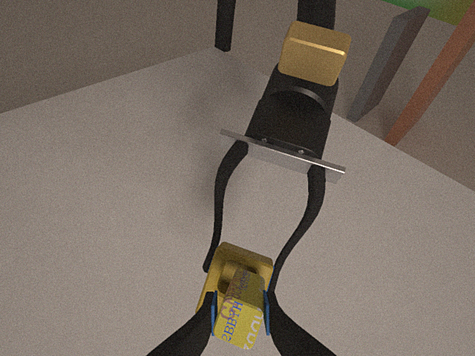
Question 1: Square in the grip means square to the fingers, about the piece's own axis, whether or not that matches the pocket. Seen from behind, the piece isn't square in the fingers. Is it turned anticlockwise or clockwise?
clockwise
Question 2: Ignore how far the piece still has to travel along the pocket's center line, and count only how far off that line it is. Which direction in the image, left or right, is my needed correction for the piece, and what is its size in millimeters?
Left, 7.8 mm
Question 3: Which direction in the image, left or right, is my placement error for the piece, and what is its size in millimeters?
Right, 7.8 mm
